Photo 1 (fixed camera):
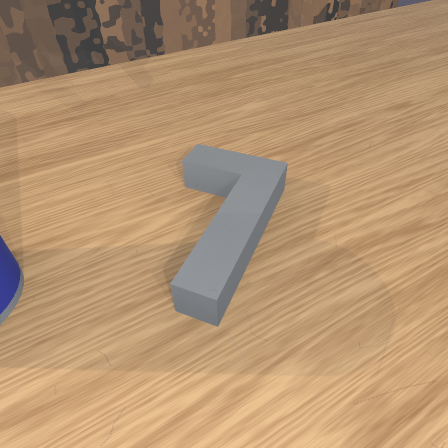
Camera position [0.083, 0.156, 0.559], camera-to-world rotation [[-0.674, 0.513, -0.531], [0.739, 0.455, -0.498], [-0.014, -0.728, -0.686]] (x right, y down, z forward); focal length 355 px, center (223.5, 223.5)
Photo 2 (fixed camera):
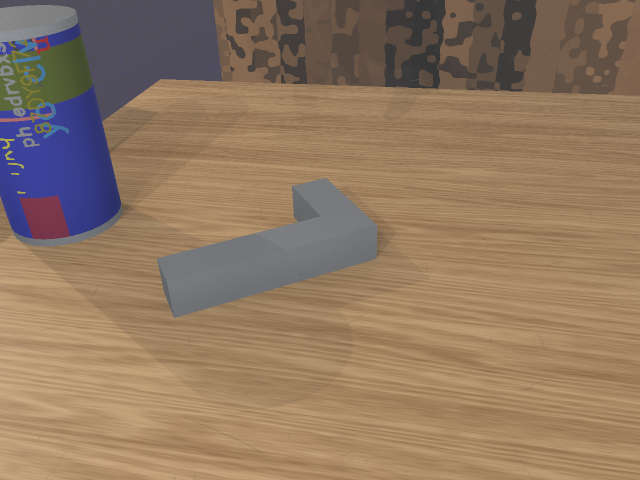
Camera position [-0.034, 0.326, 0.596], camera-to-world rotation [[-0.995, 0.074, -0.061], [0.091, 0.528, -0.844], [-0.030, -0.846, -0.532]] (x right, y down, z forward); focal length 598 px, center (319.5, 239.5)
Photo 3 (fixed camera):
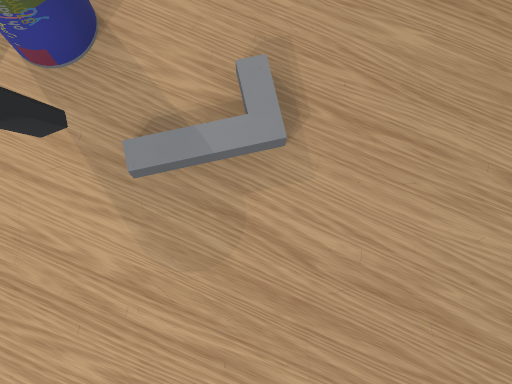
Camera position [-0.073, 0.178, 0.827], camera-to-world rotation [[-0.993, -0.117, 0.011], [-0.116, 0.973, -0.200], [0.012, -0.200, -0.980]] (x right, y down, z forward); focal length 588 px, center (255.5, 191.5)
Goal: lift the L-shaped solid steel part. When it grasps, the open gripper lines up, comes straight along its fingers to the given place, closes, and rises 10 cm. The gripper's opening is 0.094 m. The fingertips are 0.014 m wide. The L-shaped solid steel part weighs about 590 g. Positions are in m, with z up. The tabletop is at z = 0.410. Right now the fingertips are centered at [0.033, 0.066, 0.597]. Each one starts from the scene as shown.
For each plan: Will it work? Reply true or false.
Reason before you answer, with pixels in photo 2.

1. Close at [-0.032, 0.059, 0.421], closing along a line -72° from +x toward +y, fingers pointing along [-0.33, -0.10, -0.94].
Open fingertips: [253, 213] and [314, 301]
Their height above the table: 0.011 m
Way in: clear.
The fingers overlap it by 0.014 m from their tips.
Width at the pads: 0.022 m
Once gripped, the pads press on it head-on.
Weight: about 590 g
Center of mass: [287, 245]
The pads can hold that.
Answer: true

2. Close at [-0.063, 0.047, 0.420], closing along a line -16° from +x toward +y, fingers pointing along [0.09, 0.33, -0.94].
Open fingertips: [252, 232] and [419, 244]
Their height above the table: 0.010 m
Way in: clear.
The fingers overlap it by 0.015 m from their tips.
Width at the pads: 0.044 m
Once gripped, the pads press on it about 20° from head-on.
Weight: about 590 g
Center of mass: [287, 245]
The pads can hold that.
Answer: true

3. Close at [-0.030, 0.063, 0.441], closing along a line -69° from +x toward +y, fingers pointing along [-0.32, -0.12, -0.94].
Open fingertips: [242, 188] and [312, 272]
Their height above the table: 0.031 m
Way in: clear.
Between the pads: nothing. They close 0.007 m short of it.
Answer: false

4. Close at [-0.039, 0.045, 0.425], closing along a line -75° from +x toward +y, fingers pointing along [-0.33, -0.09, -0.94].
Open fingertips: [266, 195] and [319, 278]
Their height above the table: 0.015 m
Way in: clear.
The fingers overlap it by 0.010 m from their tips.
Width at the pads: 0.022 m
Once gripped, the pads press on it head-on.
Weight: about 590 g
Center of mass: [287, 245]
The pads can hold that.
Answer: true

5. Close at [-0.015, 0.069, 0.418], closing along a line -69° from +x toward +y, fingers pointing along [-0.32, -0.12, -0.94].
Open fingertips: [220, 230] and [284, 323]
Their height above the table: 0.008 m
Way in: clear.
The fingers overlap it by 0.017 m from their tips.
Width at the pads: 0.022 m
Once gripped, the pads press on it head-on.
Weight: about 590 g
Center of mass: [287, 245]
The pads can hold that.
Answer: true
